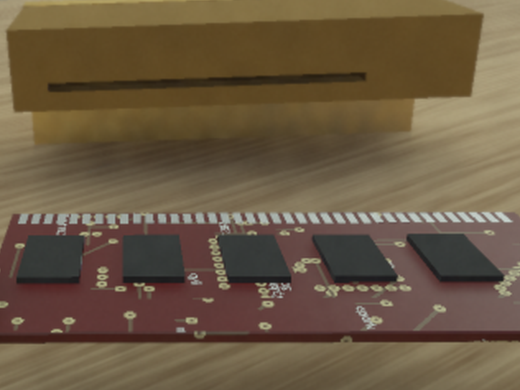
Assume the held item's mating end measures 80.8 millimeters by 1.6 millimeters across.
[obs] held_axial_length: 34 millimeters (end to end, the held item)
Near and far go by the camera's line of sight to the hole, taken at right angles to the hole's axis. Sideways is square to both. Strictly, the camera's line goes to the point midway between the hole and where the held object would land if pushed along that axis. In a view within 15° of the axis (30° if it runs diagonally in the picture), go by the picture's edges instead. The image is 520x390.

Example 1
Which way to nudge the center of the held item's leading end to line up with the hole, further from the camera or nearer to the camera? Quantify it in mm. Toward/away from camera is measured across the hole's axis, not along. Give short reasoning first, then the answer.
Leading end at (262, 216), hole at (206, 82)
Gap along the axis ≈ 74.0 mm
Pushed straight in, it lands at (209, 92)
Its miss has a component of 9.7 px further from the camera
Scale that way ≈ 3.73 px/mm
Offset = 9.7 / 3.73 = 2.6 mm
=> Nearer, 2.6 mm

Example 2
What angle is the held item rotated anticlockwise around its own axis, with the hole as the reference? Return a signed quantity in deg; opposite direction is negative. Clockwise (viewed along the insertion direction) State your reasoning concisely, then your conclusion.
Across its leading end, its midline runs from (24, 217) to (501, 216)
Matched to the hole, that would run from (25, 223) to (502, 209)
So it's rolled about 2° clockwise
=> -2

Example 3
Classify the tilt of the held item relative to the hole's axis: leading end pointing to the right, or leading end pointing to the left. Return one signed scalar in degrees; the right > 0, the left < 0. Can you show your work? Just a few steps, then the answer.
Leading end at (262, 216)
30 mm back along its center line: (305, 320)
If it were straight, that would be at (308, 322)
The difference has a component of 1.2 px to the left
At about 8.24 px/mm, that's 1.2 / 8.24 = 0.1 mm
Its back end leans asin(0.1 / 30) = 0° that way
=> 0

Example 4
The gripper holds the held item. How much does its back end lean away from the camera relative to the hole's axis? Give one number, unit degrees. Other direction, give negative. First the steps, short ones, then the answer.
If it were straight, the held item would be seen about 28° from end-on
It's seen about 27° from end-on
Its back end leans 28 - 27 = 1° nearer to the camera, so its leading end points further from the camera
=> -1

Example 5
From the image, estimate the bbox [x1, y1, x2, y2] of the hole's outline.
[51, 72, 362, 92]

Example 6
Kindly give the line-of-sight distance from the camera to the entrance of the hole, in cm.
18.6 cm

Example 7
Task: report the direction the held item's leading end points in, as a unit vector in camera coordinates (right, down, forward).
[0.00, -0.36, 0.93]
